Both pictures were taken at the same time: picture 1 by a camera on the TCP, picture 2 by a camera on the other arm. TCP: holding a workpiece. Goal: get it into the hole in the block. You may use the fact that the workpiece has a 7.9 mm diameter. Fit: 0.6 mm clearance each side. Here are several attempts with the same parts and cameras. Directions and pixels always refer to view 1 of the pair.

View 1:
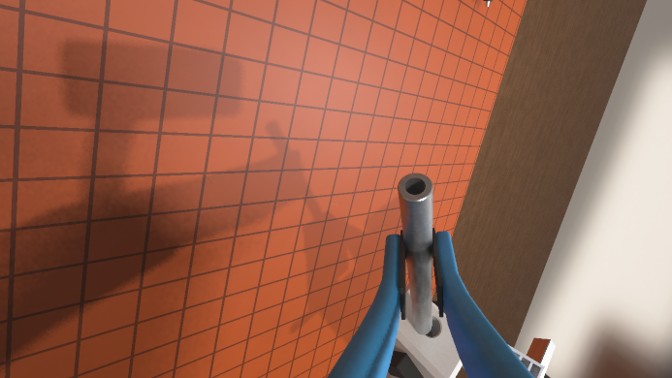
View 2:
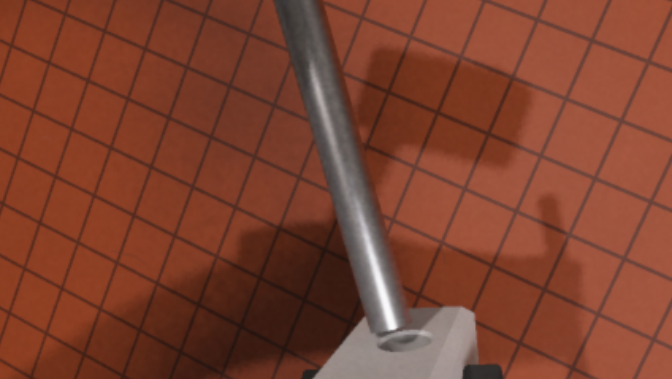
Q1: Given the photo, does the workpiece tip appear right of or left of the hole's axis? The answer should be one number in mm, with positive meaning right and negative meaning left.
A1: -4.2
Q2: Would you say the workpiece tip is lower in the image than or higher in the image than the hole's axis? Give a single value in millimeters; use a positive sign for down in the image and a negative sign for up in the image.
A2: 0.6
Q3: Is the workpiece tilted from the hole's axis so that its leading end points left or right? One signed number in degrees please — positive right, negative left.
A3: 15

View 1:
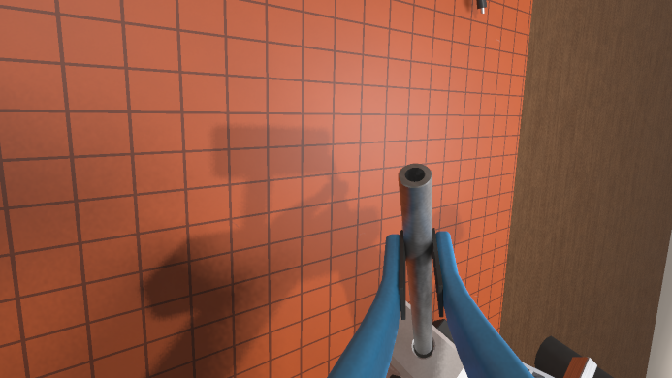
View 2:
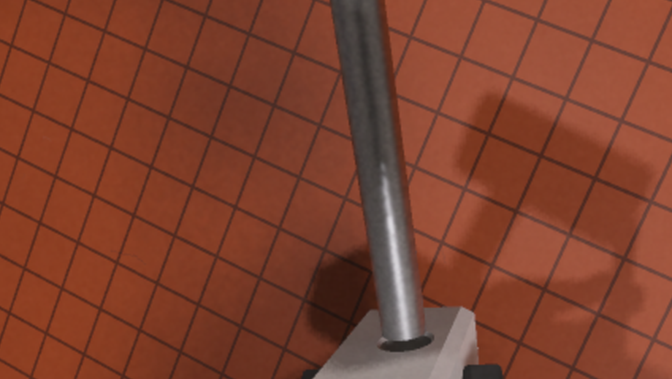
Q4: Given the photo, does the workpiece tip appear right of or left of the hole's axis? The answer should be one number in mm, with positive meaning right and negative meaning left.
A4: 0.0
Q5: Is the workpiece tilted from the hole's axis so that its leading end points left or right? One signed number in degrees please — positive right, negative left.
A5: 0
